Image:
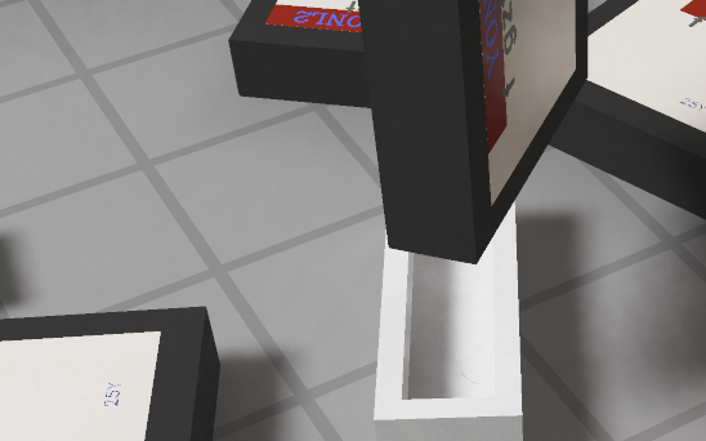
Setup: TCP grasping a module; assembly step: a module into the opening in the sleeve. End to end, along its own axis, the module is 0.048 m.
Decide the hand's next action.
Tilt the module's top 3 degrees to the near side, pivoting on its lower end. Roll it 21 degrees counterclockwise, as seen from its top. Shift the module 7.3 mm left and 2.1 mm to the near side. Then guide it straight in.
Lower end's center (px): (495, 158)
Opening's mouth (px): (450, 280)
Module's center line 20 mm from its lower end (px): (488, 23)
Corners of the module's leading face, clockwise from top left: (511, 67), (588, 79), (476, 267), (388, 250)
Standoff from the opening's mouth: 19.7 mm
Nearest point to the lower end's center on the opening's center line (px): (441, 170)
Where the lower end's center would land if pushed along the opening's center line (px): (500, 268)
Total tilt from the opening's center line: 3 degrees
